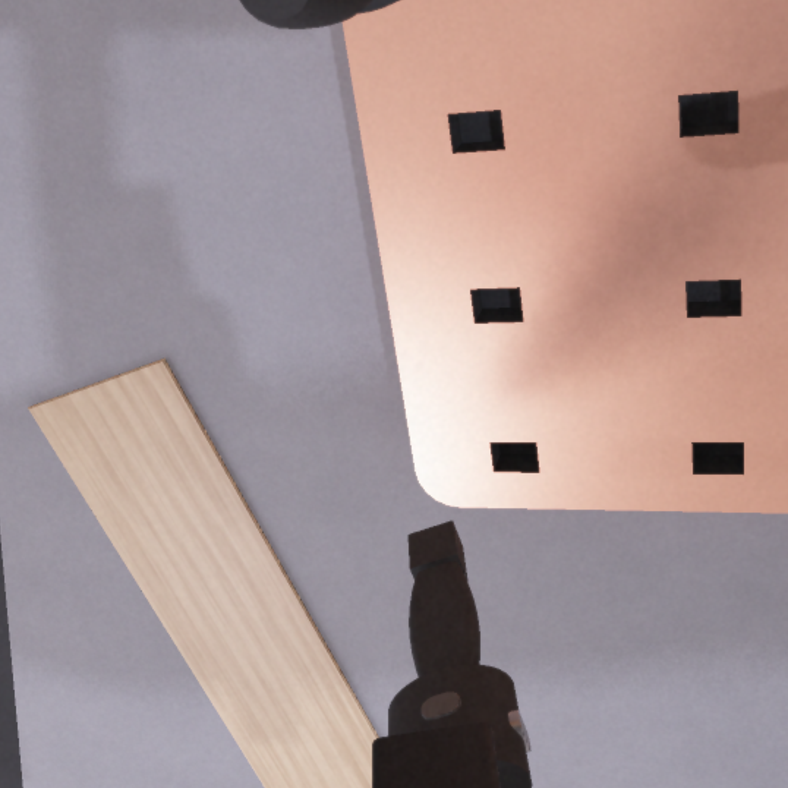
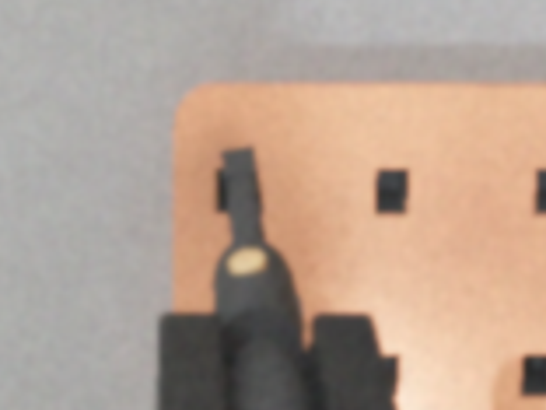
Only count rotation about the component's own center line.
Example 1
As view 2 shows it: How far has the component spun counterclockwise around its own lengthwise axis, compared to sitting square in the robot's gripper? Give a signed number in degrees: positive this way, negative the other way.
11
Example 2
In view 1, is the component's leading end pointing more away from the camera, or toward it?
Away
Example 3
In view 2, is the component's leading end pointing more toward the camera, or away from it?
Away
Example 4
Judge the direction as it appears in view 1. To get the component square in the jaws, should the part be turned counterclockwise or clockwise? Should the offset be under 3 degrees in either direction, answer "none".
Clockwise
